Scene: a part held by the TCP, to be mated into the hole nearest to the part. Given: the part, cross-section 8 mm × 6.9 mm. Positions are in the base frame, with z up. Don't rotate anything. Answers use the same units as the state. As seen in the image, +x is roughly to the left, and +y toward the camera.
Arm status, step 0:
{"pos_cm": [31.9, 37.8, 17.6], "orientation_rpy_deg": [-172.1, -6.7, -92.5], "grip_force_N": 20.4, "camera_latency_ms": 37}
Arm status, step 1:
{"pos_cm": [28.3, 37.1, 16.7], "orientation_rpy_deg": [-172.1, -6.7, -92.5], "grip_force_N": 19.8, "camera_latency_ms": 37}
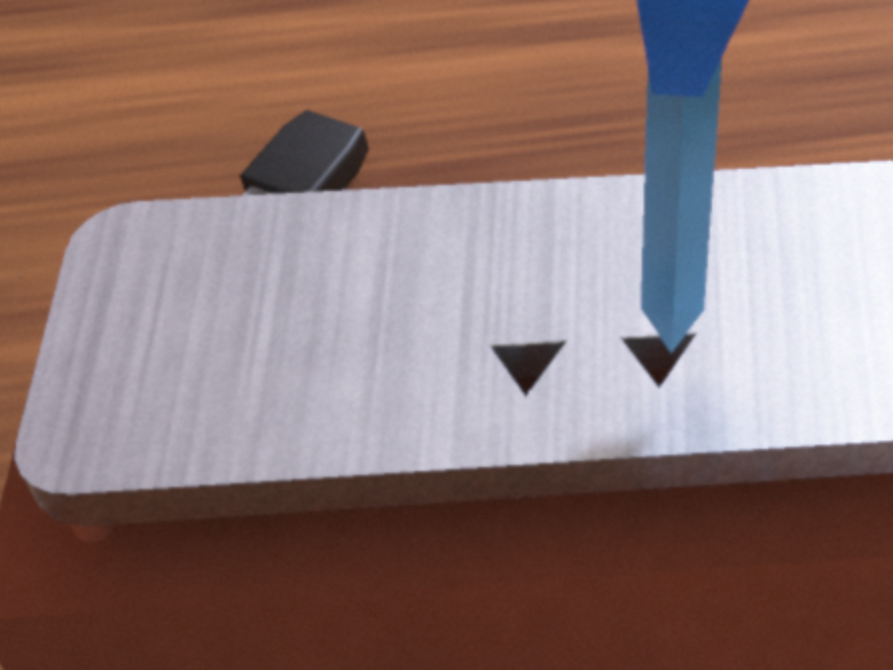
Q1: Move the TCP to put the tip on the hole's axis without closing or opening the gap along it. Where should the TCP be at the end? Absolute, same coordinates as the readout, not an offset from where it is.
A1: [28.5, 36.8, 16.7]
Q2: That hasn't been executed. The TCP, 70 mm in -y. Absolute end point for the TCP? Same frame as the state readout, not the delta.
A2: [28.3, 30.1, 16.7]
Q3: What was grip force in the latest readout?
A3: 19.8 N
